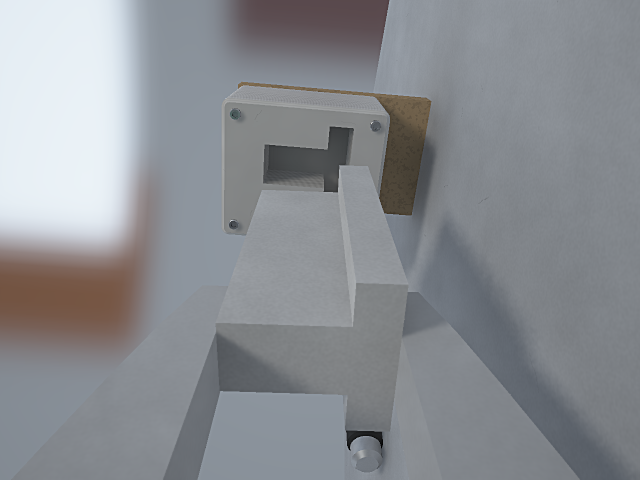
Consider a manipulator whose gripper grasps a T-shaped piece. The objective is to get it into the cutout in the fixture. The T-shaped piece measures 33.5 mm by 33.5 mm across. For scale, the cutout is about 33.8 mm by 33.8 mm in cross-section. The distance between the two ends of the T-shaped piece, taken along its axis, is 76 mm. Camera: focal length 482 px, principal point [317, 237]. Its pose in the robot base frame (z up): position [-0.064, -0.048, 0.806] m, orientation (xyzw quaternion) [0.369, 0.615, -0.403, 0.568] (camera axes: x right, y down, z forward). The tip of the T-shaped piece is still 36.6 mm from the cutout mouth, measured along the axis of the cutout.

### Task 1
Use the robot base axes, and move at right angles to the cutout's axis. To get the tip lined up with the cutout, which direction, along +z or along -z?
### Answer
+z
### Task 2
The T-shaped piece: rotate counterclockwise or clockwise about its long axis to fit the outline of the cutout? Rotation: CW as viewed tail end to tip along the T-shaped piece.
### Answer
Clockwise
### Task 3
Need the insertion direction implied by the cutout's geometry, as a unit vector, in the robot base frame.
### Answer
[0.00, -1.00, 0.00]
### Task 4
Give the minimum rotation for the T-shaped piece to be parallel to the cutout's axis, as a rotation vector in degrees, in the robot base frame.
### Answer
[0, 0, 0]
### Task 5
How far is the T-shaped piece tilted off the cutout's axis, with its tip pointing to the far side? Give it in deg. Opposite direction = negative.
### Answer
0
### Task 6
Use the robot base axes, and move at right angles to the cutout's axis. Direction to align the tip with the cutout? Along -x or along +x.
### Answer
-x
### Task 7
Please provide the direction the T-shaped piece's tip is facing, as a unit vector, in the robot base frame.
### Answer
[0.00, -1.00, 0.00]
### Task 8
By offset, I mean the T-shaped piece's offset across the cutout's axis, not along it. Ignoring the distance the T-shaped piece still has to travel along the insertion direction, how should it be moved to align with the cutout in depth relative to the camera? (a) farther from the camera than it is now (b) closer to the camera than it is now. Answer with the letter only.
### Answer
b
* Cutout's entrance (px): [306, 167]
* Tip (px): [313, 214]
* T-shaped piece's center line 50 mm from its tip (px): [310, 290]
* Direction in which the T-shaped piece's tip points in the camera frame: [0.00, -0.40, 0.92]
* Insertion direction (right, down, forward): [0.00, -0.40, 0.92]
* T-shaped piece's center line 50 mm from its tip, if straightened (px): [310, 290]
